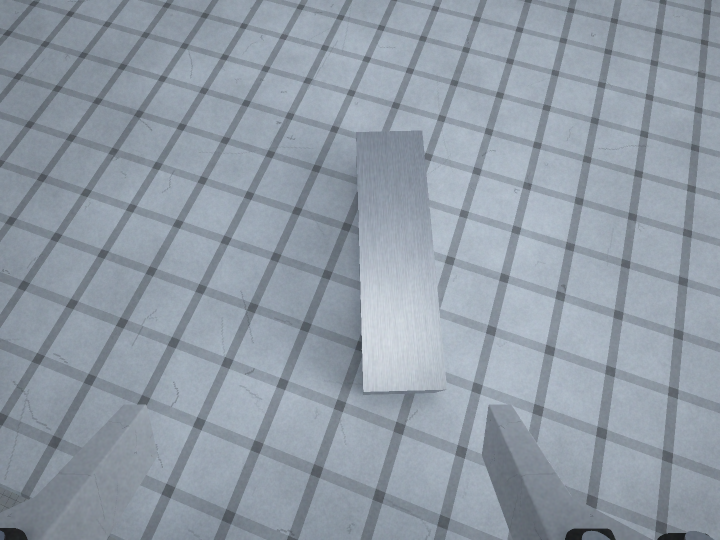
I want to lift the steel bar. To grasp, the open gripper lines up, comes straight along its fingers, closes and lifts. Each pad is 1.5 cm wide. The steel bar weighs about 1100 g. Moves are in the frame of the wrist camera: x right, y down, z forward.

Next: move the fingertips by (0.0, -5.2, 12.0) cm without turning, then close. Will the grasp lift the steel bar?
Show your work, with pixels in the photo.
Open fingertips: (268, 243) and (414, 243)
Their height above the table: 0.8 cm
Way in: a finger hits the steel bar at (433, 279).
Answer: No

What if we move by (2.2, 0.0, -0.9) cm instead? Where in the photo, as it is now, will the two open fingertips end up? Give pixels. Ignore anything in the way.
(235, 448) and (603, 448)

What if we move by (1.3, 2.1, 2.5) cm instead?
(240, 467) and (504, 467)

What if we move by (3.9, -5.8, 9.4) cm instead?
(340, 227) and (505, 227)

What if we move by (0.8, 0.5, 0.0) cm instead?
(188, 453) and (521, 453)

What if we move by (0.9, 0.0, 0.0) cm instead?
(192, 431) and (525, 431)

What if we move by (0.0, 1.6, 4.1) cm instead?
(215, 431) and (447, 431)

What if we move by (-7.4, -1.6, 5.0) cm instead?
(21, 329) and (237, 328)
